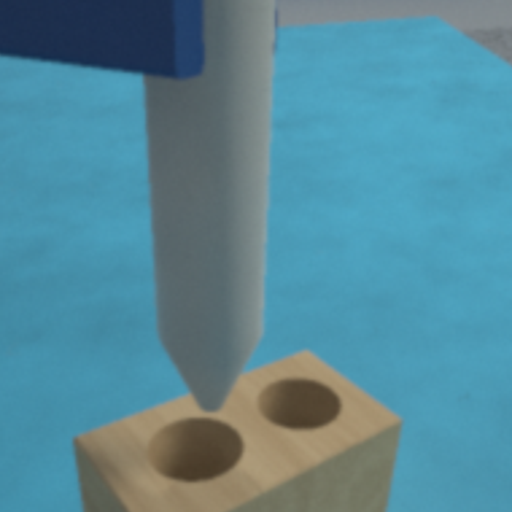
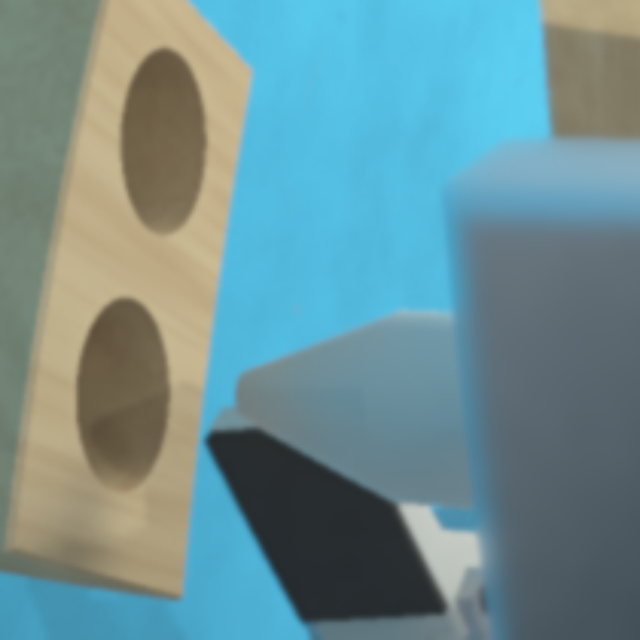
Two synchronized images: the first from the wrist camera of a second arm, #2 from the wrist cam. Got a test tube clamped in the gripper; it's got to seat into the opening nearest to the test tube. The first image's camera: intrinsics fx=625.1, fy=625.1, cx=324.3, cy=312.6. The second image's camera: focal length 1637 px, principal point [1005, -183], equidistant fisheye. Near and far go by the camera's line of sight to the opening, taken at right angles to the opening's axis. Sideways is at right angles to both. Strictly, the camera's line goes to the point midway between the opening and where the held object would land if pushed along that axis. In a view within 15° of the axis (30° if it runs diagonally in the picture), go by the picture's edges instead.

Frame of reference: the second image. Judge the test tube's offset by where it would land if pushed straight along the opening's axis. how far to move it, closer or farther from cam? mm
closer, 3.2 mm
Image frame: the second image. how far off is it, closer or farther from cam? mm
farther, 3.2 mm
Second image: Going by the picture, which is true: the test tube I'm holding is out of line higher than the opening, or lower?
higher
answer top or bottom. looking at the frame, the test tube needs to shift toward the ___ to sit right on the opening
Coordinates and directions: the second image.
bottom
